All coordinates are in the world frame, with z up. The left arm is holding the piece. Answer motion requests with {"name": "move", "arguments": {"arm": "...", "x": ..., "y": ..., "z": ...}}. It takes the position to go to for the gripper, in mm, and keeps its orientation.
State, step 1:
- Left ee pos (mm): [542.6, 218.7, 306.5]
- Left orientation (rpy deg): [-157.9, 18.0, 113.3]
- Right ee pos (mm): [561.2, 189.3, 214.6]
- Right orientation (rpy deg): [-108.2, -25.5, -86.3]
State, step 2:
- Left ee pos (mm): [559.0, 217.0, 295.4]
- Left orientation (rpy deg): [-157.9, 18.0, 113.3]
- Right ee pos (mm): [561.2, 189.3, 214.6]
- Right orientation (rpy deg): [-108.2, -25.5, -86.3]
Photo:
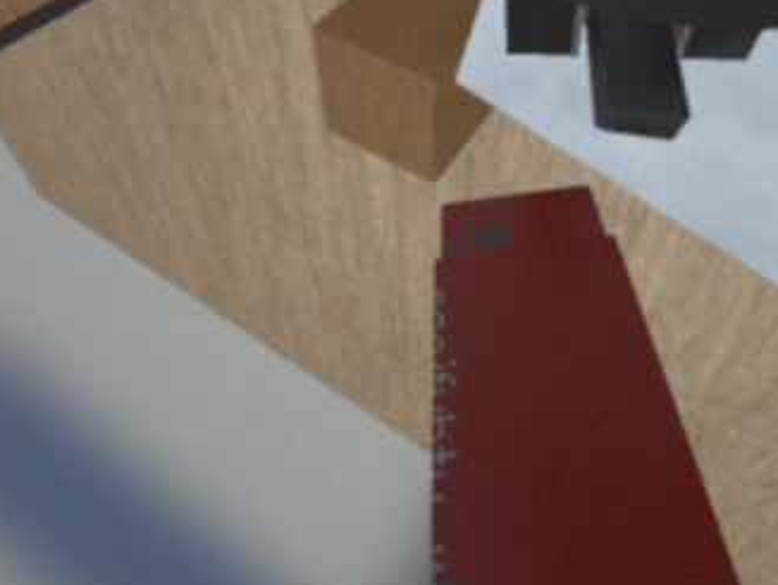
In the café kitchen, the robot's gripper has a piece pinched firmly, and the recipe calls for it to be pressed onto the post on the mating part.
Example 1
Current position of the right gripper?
[561.2, 189.3, 214.6]
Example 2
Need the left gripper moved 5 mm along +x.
{"name": "move", "arguments": {"arm": "left", "x": 564.0, "y": 217.0, "z": 295.4}}
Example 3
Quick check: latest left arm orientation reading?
[-157.9, 18.0, 113.3]
